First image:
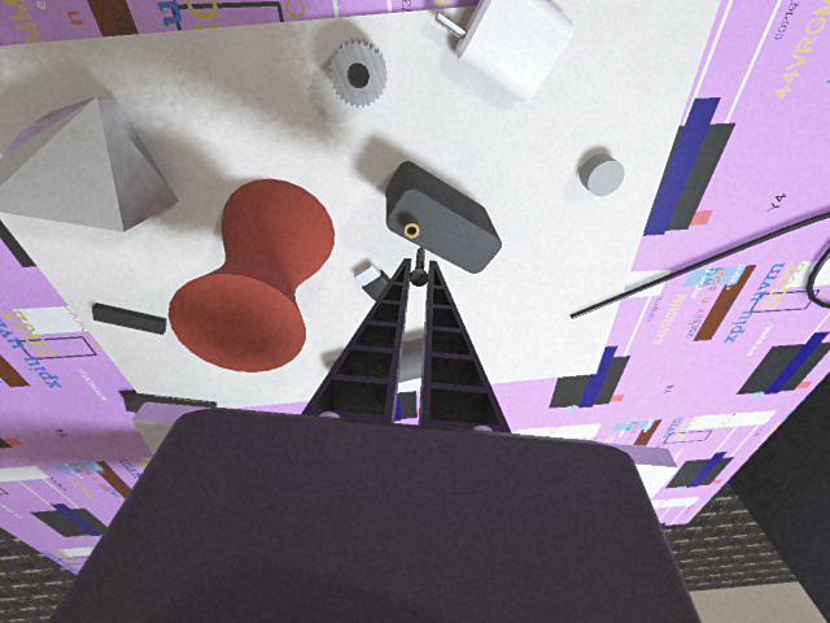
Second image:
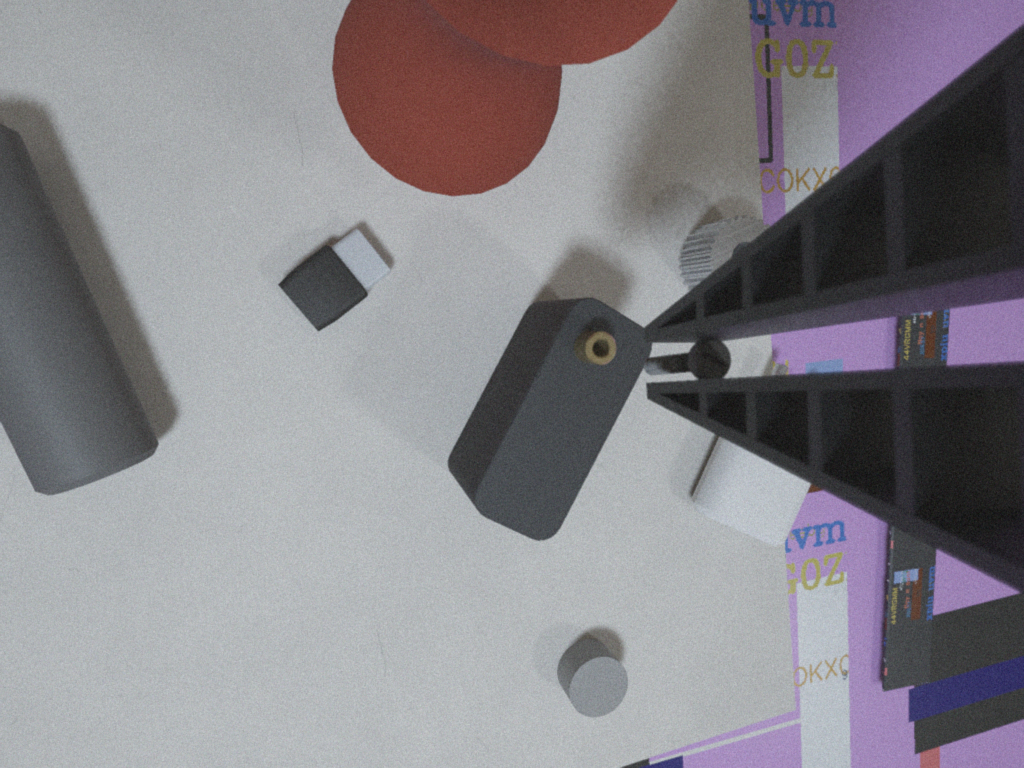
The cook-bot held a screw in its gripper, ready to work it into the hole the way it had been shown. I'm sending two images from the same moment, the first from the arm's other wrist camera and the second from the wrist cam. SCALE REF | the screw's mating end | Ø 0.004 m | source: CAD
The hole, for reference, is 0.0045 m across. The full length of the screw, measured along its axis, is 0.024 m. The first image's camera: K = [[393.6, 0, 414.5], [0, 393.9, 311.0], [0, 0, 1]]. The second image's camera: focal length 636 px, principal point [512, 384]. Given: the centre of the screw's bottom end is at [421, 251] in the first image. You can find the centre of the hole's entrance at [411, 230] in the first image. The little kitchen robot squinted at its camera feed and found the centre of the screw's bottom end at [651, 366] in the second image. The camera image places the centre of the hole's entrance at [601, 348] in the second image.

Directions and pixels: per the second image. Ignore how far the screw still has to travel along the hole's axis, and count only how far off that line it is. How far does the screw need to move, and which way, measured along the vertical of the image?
2.5 mm toward the top
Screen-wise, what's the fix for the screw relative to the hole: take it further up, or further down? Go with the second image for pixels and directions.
Take it further up on the screen.
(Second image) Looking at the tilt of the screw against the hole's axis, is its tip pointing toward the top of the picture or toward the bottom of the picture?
down
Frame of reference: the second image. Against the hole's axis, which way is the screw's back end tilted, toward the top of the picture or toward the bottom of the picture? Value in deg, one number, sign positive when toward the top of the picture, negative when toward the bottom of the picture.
7
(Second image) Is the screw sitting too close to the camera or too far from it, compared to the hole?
Too far
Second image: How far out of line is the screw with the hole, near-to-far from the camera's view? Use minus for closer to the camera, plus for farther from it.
+2.2 mm
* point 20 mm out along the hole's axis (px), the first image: [414, 251]
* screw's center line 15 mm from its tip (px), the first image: [419, 268]
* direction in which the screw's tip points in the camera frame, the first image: [0.06, -0.62, 0.79]
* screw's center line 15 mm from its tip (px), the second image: [688, 362]
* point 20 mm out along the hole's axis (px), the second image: [638, 352]
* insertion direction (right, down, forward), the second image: [-0.26, -0.10, 0.96]
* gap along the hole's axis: 22.8 mm
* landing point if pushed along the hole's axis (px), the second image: [608, 359]
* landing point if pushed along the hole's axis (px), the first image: [417, 227]
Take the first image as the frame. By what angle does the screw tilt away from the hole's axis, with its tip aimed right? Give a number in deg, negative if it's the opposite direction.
7
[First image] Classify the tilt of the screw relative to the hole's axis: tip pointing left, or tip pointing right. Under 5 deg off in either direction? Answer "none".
right
